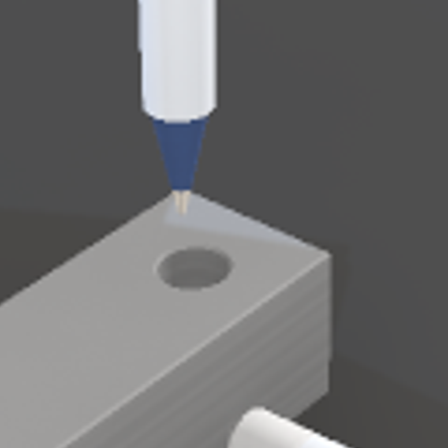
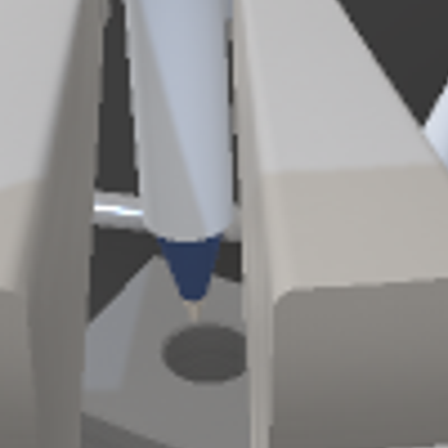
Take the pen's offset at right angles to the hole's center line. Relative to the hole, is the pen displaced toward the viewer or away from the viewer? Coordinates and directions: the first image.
Away from the viewer
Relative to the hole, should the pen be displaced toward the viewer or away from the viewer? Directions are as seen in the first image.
Toward the viewer
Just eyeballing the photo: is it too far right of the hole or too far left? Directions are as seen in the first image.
It's too far left.
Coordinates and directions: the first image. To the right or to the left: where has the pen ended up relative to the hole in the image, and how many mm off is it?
To the left, 1 mm
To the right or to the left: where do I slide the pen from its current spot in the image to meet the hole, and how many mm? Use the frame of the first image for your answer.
To the right, 1 mm
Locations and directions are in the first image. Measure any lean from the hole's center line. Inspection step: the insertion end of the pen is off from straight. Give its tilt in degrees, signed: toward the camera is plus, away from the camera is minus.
2°
